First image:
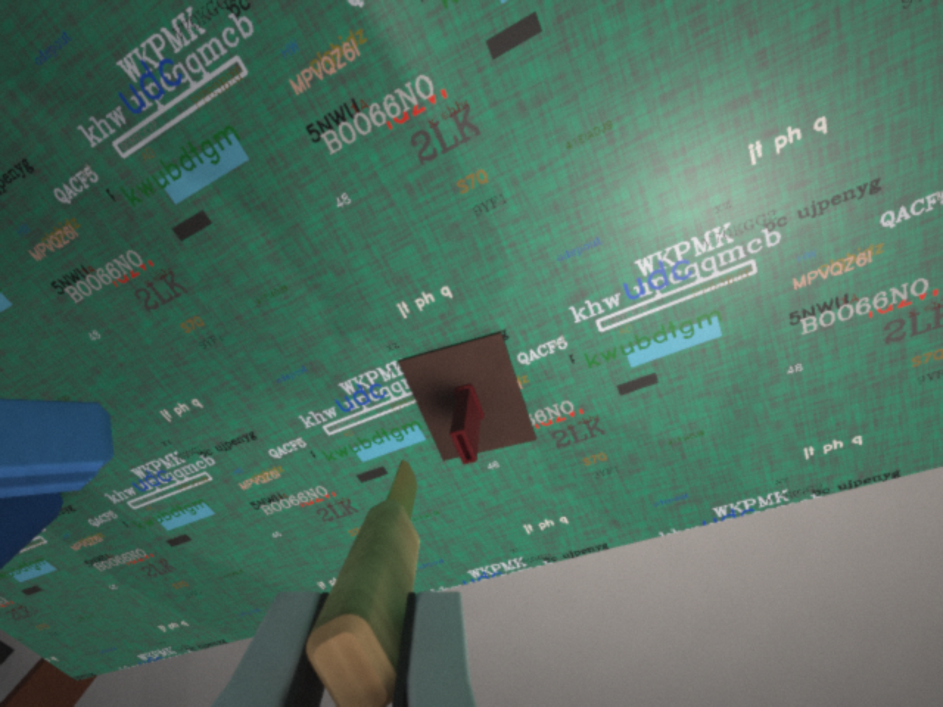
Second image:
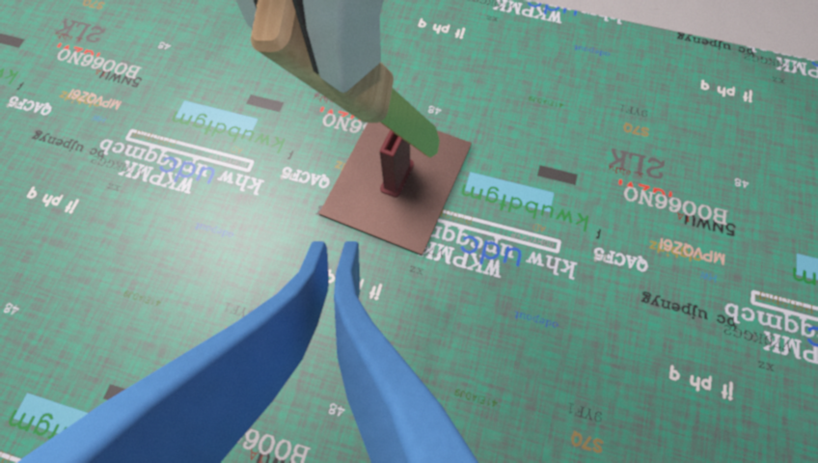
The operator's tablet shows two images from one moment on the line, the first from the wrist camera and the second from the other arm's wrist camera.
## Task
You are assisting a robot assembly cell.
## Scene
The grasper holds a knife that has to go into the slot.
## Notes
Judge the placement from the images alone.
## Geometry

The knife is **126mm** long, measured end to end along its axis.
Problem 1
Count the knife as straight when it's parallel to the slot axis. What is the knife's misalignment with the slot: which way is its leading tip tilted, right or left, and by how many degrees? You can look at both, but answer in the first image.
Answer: Left, 2 degrees
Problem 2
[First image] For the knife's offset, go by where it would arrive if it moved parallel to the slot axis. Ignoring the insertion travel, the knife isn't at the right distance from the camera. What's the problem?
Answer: It's too far from the camera.
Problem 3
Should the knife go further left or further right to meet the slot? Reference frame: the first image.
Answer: right
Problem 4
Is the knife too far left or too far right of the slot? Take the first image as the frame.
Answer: left
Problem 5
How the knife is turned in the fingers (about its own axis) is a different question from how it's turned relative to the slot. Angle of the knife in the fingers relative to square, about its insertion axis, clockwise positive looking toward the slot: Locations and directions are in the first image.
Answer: -28°
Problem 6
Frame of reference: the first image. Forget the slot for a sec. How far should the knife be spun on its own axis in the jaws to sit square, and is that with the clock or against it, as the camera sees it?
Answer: 28 degrees with the clock
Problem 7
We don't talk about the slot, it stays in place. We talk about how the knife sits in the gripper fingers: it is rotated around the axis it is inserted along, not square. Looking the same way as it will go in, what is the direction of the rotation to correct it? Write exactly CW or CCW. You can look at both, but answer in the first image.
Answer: CW
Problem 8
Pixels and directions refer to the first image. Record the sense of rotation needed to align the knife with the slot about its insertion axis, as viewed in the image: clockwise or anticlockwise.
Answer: clockwise
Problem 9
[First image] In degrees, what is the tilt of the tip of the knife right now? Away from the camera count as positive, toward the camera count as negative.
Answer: +26°
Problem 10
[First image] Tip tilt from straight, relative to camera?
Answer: 26° away from the camera.
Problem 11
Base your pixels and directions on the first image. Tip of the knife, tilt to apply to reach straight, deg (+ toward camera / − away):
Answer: 26°
